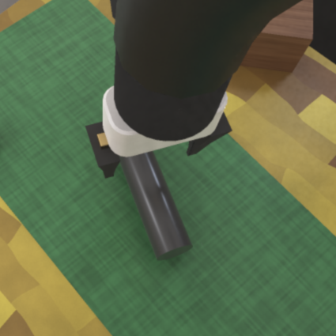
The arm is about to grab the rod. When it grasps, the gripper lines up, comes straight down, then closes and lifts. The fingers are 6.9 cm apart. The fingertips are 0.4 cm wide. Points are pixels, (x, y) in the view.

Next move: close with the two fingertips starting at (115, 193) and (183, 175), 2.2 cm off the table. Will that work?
Yes.
